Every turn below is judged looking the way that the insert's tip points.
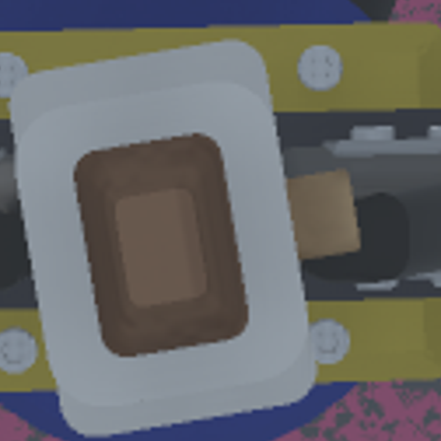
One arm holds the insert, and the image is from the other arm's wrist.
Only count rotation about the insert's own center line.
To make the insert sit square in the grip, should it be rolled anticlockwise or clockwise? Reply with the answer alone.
anticlockwise

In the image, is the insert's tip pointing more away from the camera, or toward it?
toward
